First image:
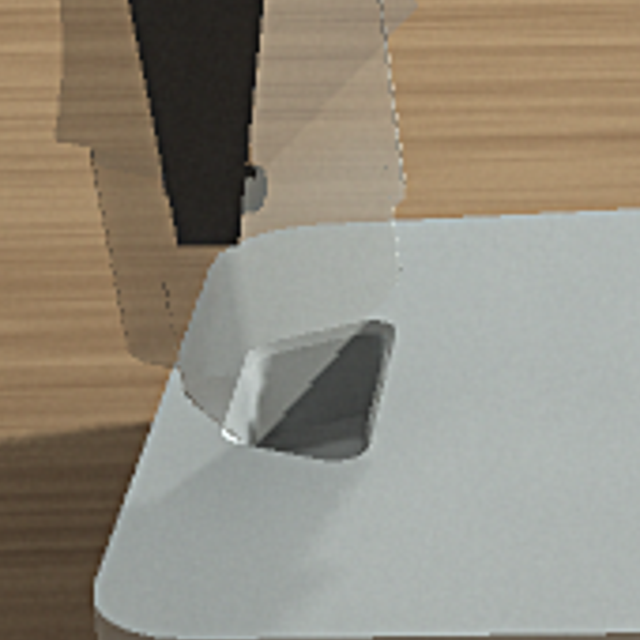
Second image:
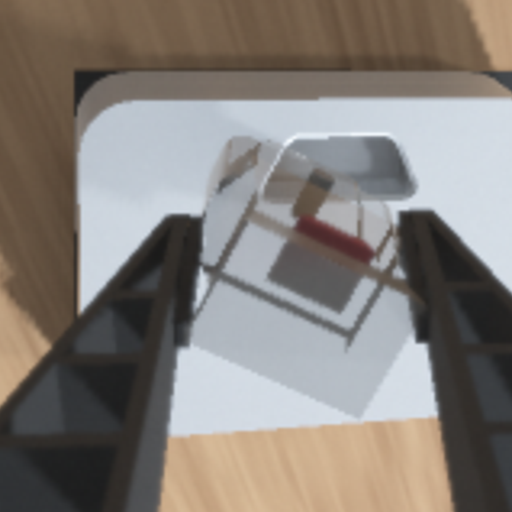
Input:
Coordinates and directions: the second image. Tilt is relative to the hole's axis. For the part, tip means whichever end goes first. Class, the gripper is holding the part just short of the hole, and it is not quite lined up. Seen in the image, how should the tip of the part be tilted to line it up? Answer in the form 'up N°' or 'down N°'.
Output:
up 2°
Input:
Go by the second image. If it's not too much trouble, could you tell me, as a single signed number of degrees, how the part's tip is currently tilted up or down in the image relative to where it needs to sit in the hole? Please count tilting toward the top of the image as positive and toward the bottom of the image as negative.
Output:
-2°
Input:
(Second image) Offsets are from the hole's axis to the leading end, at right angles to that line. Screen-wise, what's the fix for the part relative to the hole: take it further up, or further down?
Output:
Take it further down on the screen.
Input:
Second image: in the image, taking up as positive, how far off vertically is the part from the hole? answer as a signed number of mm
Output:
+1.0 mm
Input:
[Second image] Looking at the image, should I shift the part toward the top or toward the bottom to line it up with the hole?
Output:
Shift it toward the bottom of the image.
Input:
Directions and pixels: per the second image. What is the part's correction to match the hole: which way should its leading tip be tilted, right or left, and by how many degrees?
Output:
Left, 12 degrees
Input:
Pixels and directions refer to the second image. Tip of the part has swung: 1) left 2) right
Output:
2
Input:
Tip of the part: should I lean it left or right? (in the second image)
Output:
Left.
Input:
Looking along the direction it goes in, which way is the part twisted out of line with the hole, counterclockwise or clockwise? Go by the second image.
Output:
It's twisted 24° clockwise out of line.
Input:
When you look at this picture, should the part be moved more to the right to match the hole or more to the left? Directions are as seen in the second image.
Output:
right
